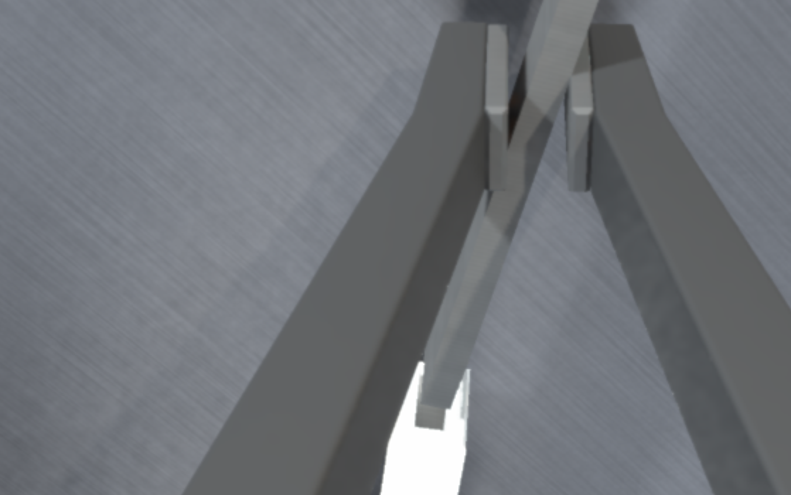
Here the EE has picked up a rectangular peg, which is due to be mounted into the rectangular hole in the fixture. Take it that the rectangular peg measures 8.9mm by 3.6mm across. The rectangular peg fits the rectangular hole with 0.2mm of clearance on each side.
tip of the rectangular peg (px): [437, 380]
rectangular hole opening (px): [433, 401]
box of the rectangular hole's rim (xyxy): [413, 372, 452, 432]
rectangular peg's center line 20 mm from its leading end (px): [483, 248]
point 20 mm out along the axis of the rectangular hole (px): [456, 268]
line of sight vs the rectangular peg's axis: 48°
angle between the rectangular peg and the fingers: 90°
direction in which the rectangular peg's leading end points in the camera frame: [-0.27, 0.82, 0.51]
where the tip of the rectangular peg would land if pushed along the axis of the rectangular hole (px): [432, 406]
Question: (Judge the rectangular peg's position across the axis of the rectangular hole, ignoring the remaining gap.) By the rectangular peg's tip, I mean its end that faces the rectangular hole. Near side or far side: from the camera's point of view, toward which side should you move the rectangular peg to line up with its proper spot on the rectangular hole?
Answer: Far side
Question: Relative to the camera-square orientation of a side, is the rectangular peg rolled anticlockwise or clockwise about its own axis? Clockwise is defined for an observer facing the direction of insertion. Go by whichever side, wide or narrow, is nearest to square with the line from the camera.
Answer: anticlockwise
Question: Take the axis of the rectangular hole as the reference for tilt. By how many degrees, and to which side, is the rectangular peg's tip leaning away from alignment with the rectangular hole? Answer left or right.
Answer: 7 degrees, left
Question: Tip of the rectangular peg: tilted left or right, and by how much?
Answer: Left by 7°
